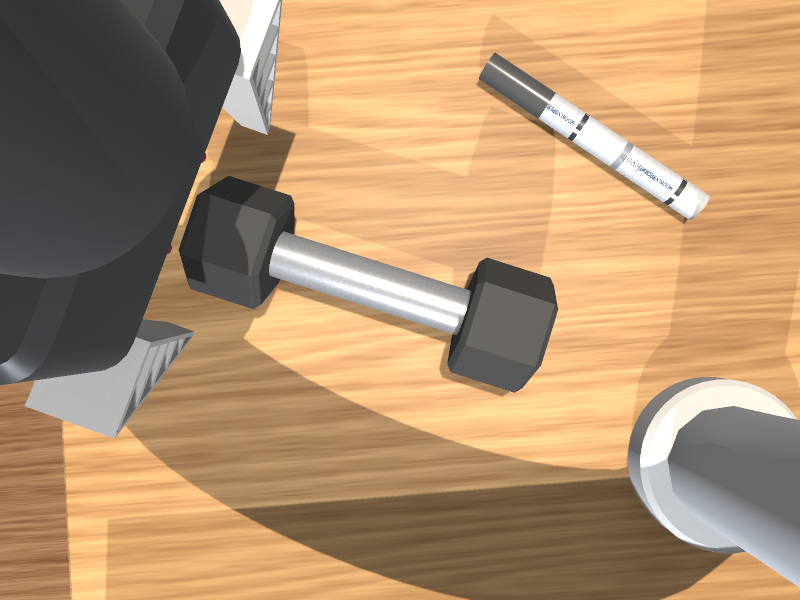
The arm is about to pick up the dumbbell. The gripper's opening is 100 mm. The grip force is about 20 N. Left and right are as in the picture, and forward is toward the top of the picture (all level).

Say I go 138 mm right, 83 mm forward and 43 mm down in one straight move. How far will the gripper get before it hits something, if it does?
About 36 mm
